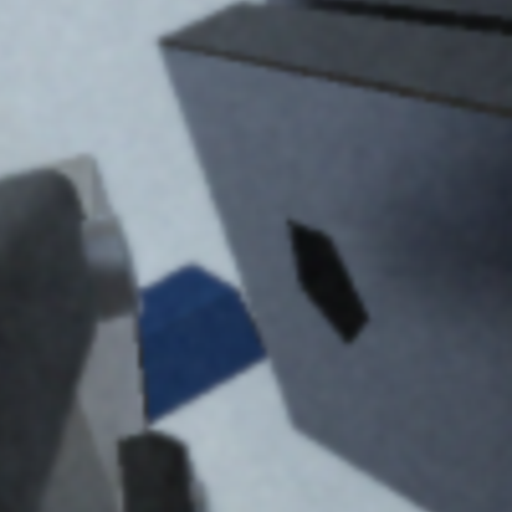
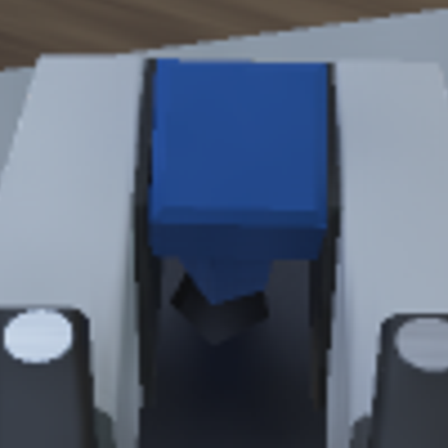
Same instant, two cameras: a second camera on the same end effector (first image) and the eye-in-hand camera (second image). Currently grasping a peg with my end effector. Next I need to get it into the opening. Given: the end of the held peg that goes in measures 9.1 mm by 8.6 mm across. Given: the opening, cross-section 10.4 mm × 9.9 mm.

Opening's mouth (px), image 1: (326,281)
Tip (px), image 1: (231,316)
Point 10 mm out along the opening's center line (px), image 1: (206,342)
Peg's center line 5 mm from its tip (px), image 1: (173,348)
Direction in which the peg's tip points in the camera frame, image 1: [0.85, -0.44, 0.29]
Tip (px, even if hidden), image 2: (227,261)
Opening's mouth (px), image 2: (221,294)
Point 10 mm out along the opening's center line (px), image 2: (222,260)
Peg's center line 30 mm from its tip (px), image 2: (237,163)
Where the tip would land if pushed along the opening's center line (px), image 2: (226,287)
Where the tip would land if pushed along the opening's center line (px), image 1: (318,271)

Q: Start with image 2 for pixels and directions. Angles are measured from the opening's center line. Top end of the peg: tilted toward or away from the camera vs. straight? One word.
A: toward

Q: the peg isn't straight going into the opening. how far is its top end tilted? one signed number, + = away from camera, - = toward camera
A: -5.3°

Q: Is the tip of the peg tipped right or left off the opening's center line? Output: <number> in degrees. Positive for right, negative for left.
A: -1.1

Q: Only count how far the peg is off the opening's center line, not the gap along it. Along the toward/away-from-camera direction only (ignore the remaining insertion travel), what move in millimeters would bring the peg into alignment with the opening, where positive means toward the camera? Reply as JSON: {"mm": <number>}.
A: {"mm": 0.8}

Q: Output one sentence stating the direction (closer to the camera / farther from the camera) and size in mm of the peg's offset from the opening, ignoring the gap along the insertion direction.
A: The peg is 0.8 mm farther from the camera.

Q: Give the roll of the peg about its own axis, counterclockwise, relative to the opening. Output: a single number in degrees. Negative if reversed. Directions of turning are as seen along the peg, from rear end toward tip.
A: -10.5

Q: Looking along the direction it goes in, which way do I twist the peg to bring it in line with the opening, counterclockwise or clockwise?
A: Twist it 10.5° counterclockwise.
